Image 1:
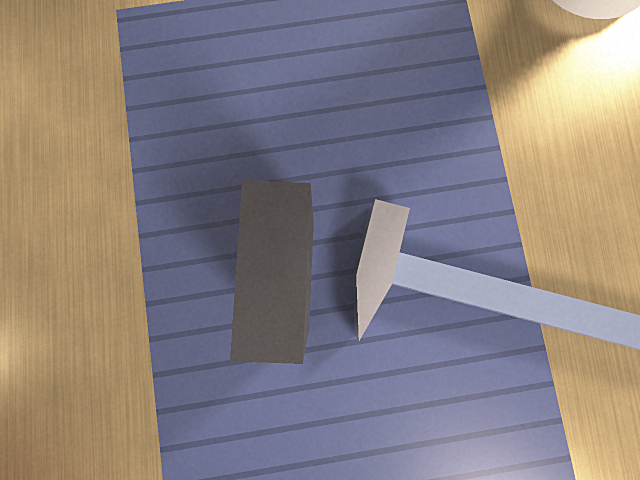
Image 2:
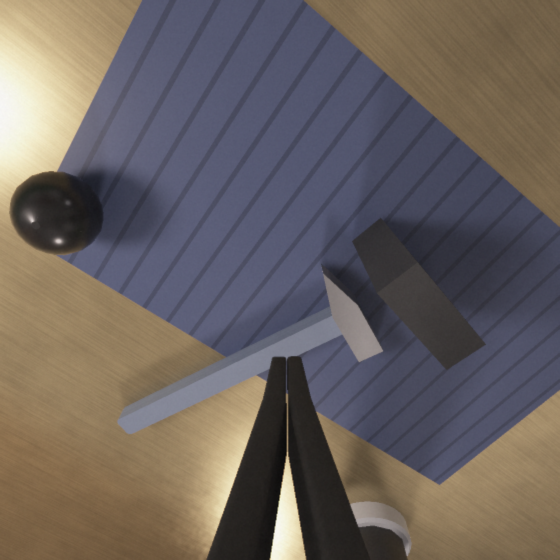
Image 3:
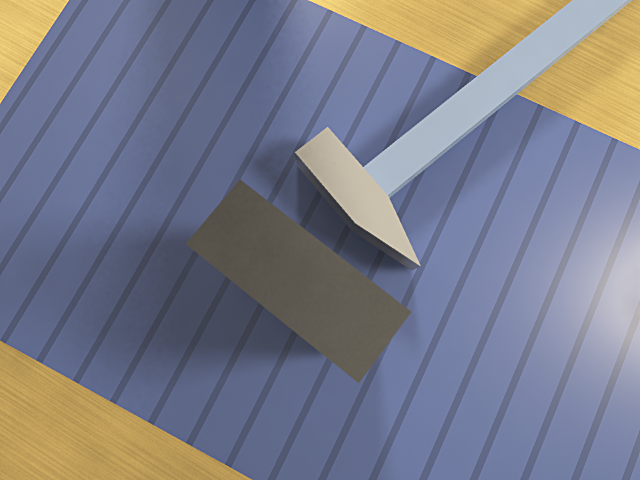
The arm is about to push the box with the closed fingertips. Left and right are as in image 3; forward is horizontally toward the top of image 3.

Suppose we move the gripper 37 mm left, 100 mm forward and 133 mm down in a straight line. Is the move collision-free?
Yes
